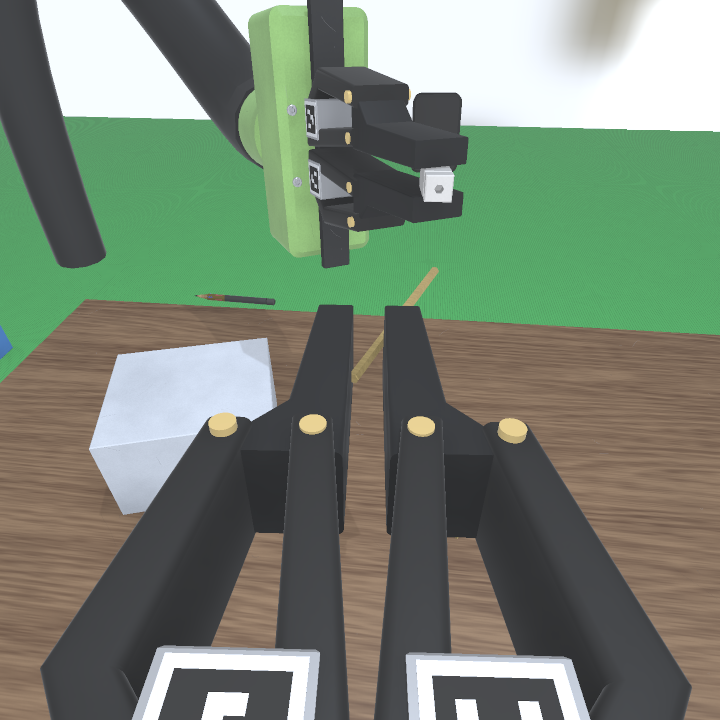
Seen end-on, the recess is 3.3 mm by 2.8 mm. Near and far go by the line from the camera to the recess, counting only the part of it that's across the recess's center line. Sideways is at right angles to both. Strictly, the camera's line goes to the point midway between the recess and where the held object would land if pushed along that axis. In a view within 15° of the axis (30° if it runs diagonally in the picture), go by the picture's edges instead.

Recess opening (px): (439, 189)
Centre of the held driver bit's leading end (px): (434, 270)
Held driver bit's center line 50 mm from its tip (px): (380, 341)
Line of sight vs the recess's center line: 16°
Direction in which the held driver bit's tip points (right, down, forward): [0.40, -0.52, 0.76]
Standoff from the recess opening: 12.1 mm
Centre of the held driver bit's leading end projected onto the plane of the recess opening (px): (431, 257)

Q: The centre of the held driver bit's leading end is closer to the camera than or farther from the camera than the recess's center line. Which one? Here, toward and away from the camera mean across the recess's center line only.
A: Farther

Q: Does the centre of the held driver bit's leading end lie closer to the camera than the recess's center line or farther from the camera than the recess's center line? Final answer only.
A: Farther

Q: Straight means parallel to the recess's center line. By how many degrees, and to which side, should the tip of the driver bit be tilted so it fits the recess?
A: 21° to the left
